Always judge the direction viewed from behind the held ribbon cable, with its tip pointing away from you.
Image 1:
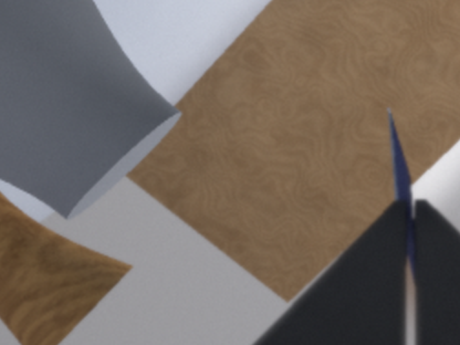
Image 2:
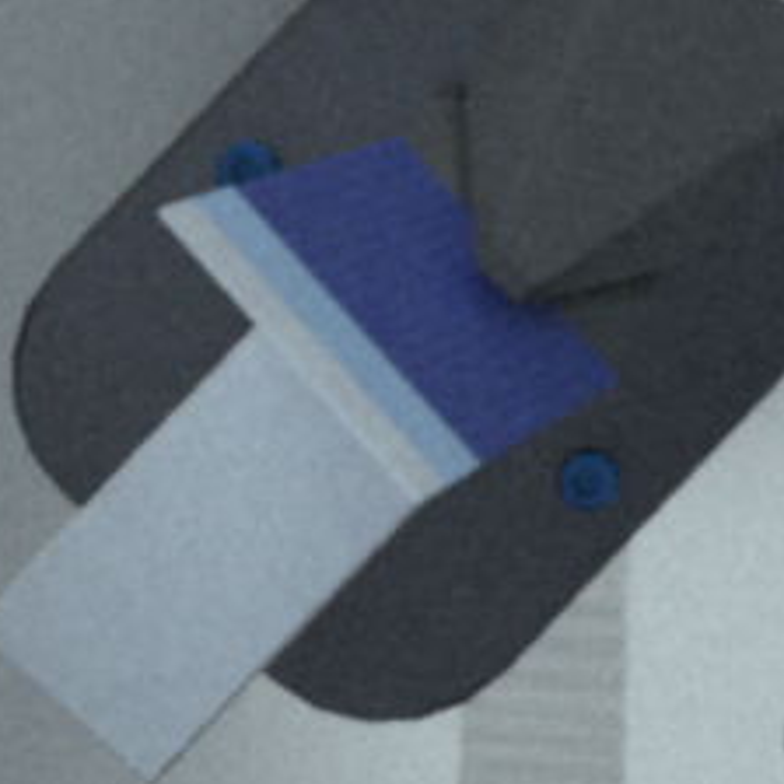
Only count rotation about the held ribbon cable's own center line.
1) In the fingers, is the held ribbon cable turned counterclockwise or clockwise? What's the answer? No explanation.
Counterclockwise
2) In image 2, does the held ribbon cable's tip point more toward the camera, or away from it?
Toward
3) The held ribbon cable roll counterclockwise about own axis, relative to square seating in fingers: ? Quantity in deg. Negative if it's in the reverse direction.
4
